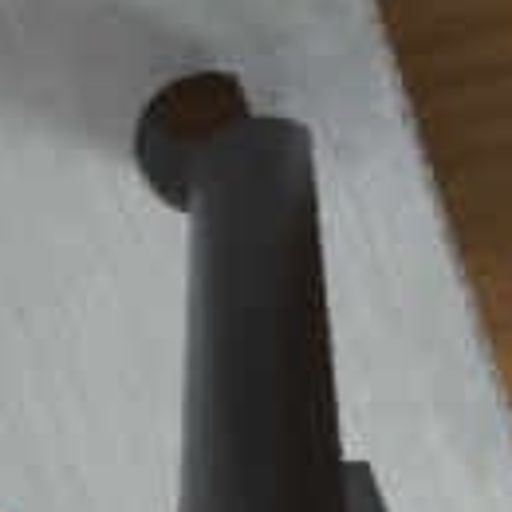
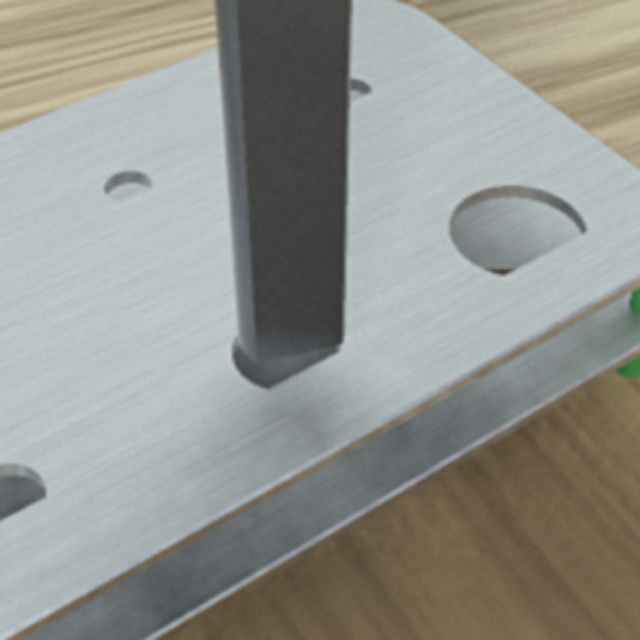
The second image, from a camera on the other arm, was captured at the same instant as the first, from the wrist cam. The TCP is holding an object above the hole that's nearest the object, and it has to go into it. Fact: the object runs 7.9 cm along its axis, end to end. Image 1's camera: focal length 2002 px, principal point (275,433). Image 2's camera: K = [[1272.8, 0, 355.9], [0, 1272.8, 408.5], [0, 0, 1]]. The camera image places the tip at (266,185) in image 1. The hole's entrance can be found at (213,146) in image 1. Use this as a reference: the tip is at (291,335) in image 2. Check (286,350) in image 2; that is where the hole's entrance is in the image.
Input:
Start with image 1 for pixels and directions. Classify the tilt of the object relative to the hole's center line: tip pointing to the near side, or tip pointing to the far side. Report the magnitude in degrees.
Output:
0.0 degrees

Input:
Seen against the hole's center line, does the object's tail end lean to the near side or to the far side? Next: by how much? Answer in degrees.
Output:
0.0 degrees

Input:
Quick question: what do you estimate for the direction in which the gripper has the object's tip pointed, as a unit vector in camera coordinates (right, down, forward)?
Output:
[-0.02, -0.51, 0.86]

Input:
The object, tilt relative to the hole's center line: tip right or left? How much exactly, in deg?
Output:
0.0 degrees

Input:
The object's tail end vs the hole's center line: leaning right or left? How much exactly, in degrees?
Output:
0.0 degrees

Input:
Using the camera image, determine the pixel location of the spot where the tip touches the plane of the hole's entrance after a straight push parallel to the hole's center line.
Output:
(265,150)

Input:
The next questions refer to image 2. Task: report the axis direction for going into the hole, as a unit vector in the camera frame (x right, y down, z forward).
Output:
[-0.02, 0.65, 0.76]

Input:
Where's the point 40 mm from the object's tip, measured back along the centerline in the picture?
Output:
(284,46)

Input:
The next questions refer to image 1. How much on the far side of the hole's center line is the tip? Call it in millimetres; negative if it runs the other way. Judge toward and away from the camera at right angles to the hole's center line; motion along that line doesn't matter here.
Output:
+0.5

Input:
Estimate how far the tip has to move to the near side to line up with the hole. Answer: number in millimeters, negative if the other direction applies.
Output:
+0.5

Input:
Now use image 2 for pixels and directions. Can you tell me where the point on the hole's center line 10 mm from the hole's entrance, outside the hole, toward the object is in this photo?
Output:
(284,293)

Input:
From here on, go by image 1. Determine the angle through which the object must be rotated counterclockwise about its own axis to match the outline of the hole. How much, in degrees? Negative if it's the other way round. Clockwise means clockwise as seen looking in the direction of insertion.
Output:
+19.3

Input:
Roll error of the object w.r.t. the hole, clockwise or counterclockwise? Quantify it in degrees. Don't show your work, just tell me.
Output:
Clockwise, 19.3 degrees

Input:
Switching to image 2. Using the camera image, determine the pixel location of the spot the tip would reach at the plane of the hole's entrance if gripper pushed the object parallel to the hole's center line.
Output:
(292,376)

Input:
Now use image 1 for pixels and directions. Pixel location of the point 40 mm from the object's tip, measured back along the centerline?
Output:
(277,426)

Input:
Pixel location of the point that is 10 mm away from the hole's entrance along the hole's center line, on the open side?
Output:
(212,193)
